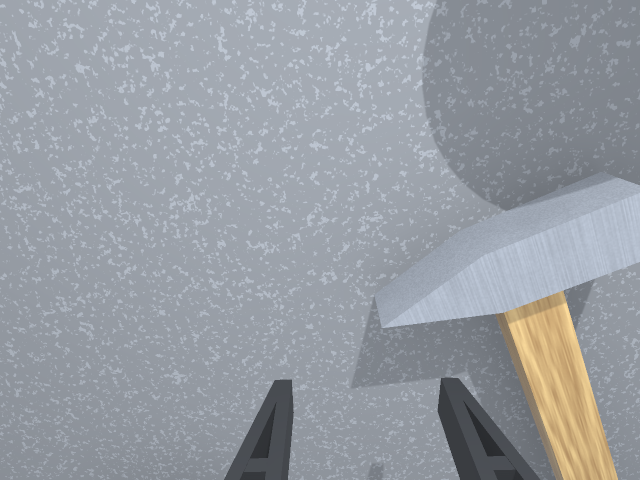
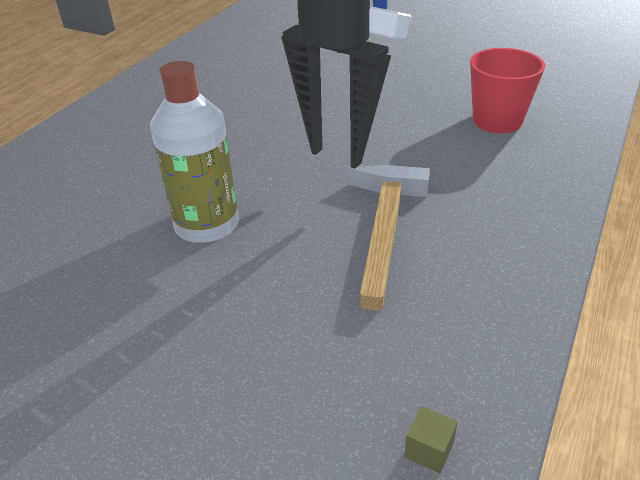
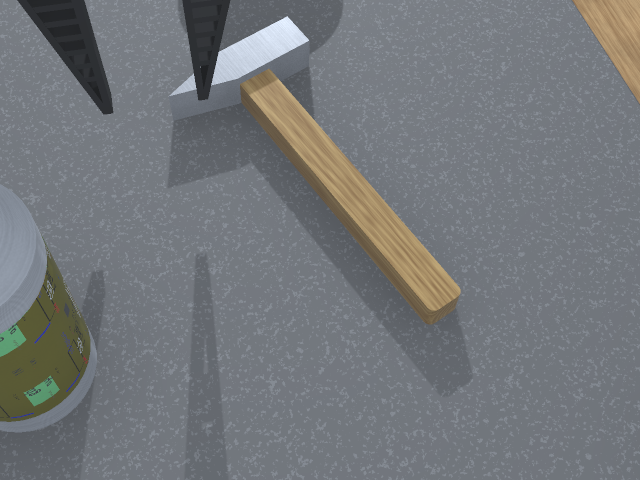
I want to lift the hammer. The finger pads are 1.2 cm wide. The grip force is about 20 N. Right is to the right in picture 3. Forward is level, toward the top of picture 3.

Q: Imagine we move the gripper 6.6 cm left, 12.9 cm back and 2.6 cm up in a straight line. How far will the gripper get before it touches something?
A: About 9.8 cm
